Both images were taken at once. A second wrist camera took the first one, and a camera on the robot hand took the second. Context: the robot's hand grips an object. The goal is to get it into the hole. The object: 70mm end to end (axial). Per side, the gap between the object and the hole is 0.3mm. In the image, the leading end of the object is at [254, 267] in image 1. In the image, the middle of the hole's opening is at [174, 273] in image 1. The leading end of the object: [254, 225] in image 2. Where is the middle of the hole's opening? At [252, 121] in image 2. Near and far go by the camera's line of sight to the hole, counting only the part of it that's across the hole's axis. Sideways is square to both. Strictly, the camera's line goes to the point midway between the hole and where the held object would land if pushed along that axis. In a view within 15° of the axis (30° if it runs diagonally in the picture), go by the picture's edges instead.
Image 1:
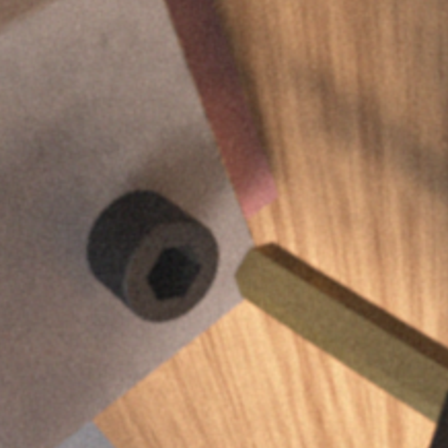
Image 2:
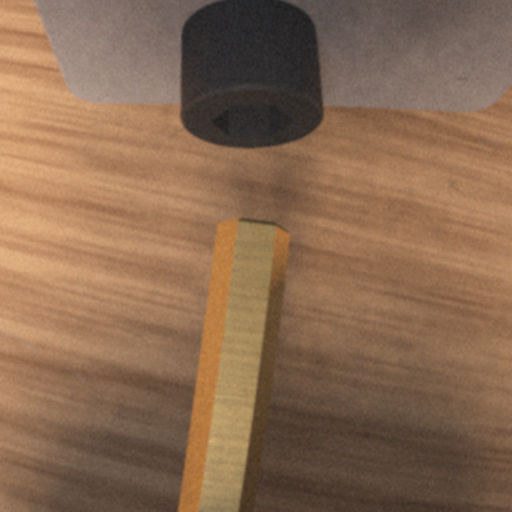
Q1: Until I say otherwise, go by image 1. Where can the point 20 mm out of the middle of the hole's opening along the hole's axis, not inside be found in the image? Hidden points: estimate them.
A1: [256, 337]
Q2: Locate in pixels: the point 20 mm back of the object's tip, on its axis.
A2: [362, 336]
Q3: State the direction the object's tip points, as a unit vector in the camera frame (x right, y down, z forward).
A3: [-0.78, -0.38, 0.50]
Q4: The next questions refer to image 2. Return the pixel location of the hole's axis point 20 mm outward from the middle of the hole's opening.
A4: [256, 297]
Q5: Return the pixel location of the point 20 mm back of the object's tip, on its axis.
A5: [233, 391]
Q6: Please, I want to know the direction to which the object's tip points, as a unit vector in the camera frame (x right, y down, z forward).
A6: [0.13, -0.97, 0.18]
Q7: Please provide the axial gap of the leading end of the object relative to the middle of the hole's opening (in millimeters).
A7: 10 mm
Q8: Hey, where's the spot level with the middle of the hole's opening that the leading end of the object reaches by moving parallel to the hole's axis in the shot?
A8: [252, 148]
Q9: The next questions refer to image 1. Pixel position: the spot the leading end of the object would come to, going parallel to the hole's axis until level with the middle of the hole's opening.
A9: [213, 238]
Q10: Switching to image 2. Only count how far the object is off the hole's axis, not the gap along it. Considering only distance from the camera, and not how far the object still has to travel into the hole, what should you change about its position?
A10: Move it closer to the camera
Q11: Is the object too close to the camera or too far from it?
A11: Too far
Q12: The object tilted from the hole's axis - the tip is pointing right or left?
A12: Right
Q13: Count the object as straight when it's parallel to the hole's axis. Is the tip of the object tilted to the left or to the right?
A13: The tip is tilted to the right.
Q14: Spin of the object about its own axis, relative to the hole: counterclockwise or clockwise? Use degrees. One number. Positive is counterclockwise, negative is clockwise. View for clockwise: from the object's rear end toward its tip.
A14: 0
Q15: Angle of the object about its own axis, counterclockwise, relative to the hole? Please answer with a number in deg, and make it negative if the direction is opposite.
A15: 0
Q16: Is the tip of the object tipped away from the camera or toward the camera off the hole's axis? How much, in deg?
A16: Toward, 5°
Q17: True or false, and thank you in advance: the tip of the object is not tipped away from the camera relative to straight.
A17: True
